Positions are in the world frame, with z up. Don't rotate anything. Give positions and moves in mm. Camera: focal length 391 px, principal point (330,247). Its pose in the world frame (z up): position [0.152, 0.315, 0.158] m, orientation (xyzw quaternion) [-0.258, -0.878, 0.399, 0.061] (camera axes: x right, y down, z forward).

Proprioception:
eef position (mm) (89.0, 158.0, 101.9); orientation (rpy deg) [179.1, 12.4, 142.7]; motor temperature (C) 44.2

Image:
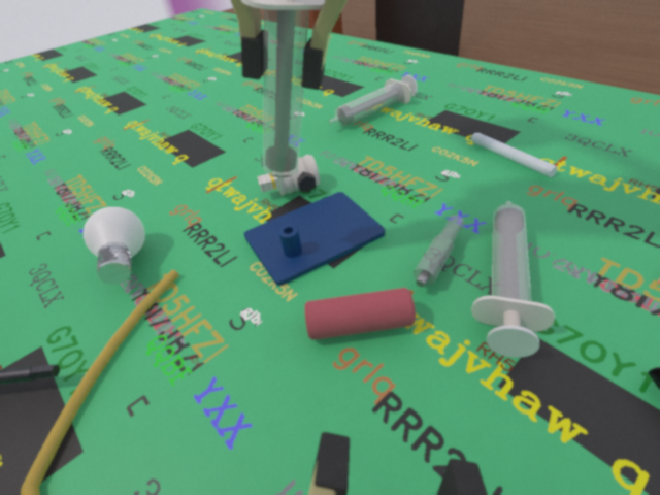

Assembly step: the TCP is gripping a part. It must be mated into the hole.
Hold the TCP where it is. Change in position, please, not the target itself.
(0.0, 0.0, 0.0)

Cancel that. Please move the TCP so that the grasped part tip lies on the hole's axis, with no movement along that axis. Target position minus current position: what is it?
(0.7, 0.9, 0.0)

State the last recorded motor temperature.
44.2 C
